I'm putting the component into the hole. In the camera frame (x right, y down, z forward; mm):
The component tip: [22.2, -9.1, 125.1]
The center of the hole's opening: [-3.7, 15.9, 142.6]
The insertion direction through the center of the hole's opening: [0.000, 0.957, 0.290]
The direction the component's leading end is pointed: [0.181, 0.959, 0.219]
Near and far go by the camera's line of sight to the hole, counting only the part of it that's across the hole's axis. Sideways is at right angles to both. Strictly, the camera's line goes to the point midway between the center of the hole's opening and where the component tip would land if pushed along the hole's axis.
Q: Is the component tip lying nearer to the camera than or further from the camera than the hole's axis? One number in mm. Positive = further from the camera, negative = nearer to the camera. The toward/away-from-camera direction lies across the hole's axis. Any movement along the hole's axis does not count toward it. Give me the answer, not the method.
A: -8
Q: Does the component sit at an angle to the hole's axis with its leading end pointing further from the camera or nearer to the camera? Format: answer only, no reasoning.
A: Nearer
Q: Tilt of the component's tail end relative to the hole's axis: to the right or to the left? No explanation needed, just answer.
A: Left
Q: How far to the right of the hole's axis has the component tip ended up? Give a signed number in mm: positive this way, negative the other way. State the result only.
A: +27
